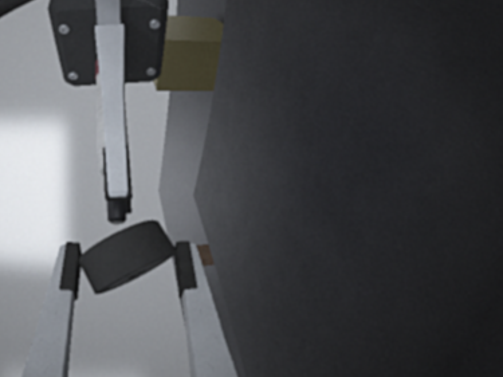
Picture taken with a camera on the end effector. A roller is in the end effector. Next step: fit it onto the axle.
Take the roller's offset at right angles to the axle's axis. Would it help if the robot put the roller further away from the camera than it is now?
No
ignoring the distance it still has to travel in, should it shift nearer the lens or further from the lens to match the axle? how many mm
nearer the lens, 3.8 mm
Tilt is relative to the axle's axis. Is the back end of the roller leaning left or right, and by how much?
Right, 23.9°
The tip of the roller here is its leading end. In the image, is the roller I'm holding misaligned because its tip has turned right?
No
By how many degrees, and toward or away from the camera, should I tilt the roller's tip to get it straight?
2.8 degrees, toward the camera.
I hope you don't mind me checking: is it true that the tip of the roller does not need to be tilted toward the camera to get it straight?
No
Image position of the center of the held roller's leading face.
[118, 242]
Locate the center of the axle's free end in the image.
[117, 222]
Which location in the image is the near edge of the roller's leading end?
[117, 230]
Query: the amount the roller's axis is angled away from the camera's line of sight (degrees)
77.8
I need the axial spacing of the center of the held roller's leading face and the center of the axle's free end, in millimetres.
6.5
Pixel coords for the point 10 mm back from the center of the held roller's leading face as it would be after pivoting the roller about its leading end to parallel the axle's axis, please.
[120, 268]
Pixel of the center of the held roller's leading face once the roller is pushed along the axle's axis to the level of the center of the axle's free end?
[117, 225]
